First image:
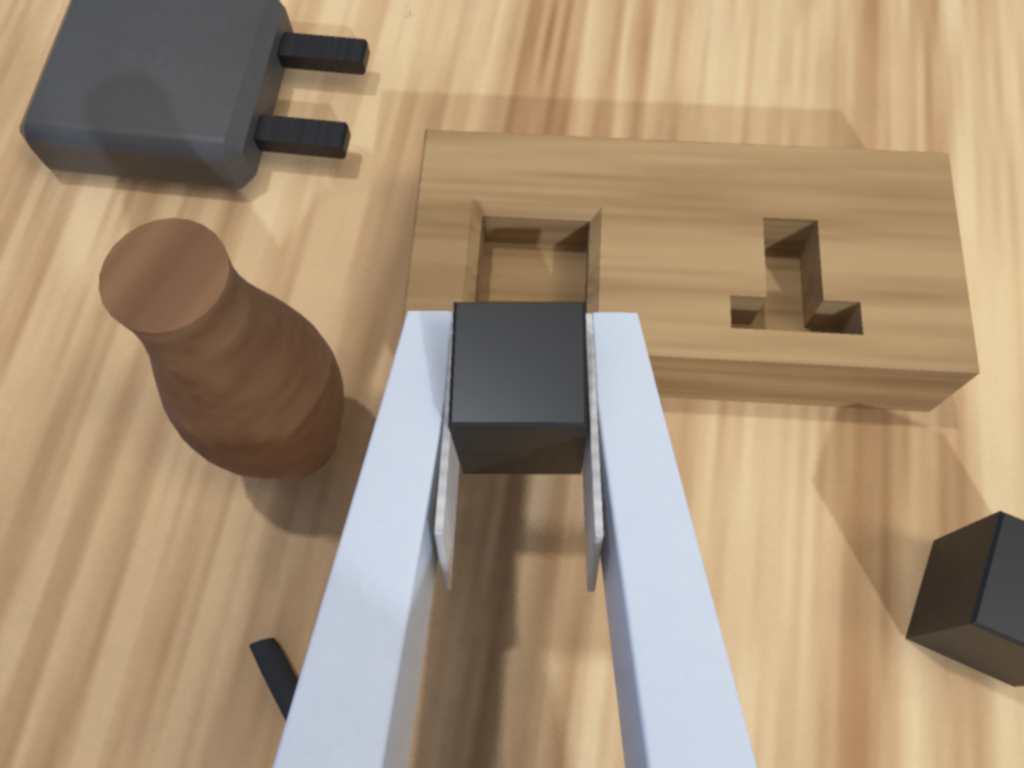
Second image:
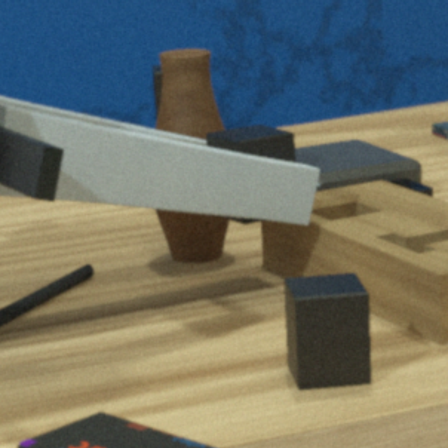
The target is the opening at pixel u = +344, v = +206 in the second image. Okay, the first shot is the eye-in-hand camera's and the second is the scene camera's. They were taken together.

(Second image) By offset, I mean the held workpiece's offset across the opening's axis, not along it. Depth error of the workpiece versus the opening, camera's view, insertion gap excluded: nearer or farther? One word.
nearer

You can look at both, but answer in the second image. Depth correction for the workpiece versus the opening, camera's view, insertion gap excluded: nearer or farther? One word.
farther

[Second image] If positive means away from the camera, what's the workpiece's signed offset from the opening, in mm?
-15 mm

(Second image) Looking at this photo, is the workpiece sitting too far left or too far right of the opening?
It's sitting too far left.

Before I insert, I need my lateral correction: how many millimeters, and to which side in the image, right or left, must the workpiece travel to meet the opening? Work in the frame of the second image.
27 mm, right
